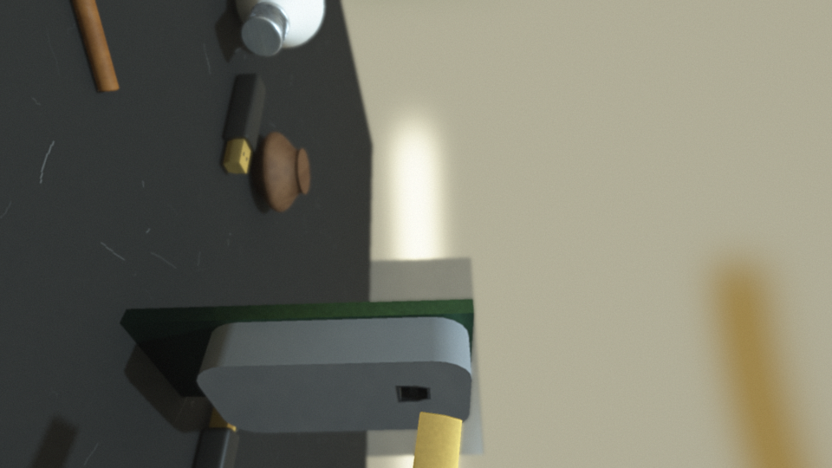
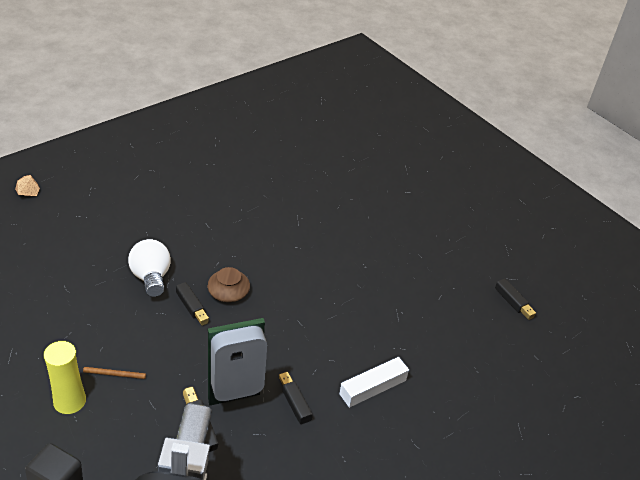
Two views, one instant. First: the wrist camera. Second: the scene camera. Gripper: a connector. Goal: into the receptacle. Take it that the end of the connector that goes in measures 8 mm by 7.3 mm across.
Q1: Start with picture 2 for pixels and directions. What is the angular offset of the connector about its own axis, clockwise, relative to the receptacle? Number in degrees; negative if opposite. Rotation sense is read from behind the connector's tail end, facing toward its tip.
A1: 2.9
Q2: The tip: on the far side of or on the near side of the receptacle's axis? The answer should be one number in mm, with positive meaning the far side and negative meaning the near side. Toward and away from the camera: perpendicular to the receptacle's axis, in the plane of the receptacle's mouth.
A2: -14.0
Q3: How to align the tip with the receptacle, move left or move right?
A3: Right
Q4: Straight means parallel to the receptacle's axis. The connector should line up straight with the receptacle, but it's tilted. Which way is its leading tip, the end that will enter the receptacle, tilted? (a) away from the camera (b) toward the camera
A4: b
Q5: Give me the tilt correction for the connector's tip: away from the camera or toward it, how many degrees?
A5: Away from the camera, 9.5°
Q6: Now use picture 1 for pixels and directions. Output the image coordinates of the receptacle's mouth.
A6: (413, 393)
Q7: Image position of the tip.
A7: (440, 421)
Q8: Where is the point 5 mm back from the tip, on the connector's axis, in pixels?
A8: (437, 450)
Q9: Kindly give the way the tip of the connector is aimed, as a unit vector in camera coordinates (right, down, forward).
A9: [0.14, -0.79, 0.59]
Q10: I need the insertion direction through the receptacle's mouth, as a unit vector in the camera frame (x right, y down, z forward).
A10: [0.00, -0.72, 0.69]
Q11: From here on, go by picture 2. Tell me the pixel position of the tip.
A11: (188, 390)
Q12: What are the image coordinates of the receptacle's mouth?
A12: (236, 355)
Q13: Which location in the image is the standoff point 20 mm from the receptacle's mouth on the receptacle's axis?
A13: (243, 376)
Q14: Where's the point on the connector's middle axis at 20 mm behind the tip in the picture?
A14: (197, 413)
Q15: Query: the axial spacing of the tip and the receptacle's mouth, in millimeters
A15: 26.6 mm
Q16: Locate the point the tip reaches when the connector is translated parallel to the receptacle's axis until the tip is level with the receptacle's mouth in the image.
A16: (180, 361)
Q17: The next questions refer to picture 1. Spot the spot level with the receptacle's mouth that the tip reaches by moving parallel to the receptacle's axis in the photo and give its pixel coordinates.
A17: (436, 299)
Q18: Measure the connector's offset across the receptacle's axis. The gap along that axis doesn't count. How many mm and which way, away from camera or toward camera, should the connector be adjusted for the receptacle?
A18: 43.3 mm away from the camera.
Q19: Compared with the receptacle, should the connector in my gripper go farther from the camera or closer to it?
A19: It should go farther from the camera.
